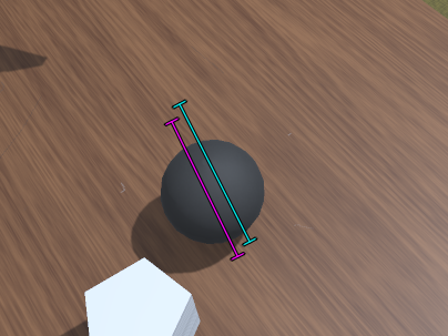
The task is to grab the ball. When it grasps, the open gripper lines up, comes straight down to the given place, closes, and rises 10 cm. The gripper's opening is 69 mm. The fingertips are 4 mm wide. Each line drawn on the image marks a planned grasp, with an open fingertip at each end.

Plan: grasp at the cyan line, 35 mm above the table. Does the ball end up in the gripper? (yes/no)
no
